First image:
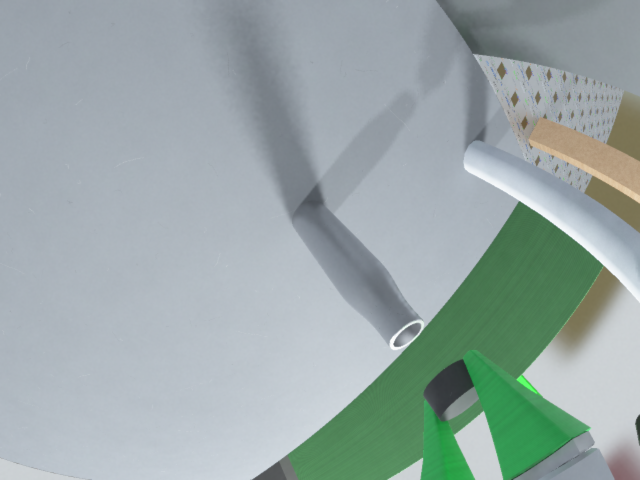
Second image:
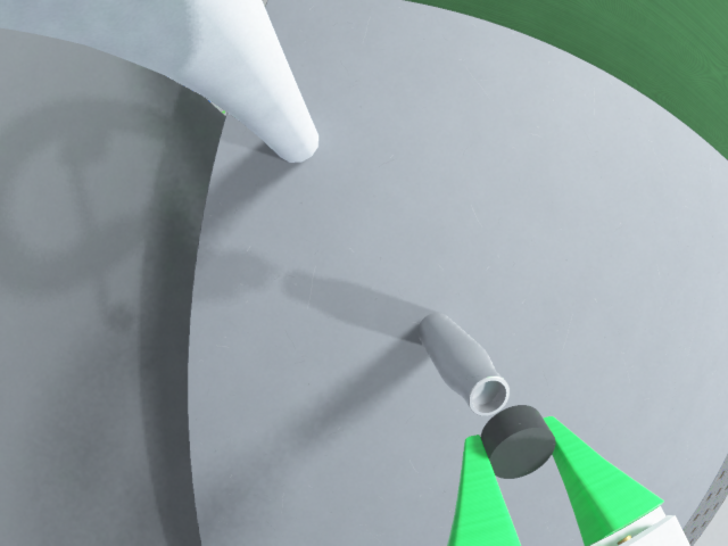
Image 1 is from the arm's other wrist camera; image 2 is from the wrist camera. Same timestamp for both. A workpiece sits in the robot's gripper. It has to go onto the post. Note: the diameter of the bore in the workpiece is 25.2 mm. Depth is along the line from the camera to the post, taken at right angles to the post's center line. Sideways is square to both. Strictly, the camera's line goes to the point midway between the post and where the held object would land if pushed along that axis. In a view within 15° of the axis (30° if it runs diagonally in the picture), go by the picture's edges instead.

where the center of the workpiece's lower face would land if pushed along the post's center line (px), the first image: (409, 332)
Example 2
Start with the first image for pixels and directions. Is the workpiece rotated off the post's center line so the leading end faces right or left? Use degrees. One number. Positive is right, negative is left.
1
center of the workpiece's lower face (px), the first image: (447, 379)
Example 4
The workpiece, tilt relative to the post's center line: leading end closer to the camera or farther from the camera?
farther
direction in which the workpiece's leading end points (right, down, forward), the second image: [0.06, -0.22, 0.97]
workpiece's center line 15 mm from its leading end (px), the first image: (464, 401)
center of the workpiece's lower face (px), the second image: (511, 431)
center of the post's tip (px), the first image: (407, 335)
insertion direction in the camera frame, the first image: [-0.41, -0.51, 0.76]
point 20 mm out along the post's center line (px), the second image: (504, 415)
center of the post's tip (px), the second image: (489, 397)
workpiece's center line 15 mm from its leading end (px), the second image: (522, 453)
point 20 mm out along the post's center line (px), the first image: (429, 362)
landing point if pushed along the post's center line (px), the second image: (486, 398)
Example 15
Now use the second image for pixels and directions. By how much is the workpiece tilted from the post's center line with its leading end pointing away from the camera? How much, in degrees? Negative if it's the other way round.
-4
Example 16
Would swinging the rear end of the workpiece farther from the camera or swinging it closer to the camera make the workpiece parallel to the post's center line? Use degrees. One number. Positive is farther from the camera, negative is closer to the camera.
-4
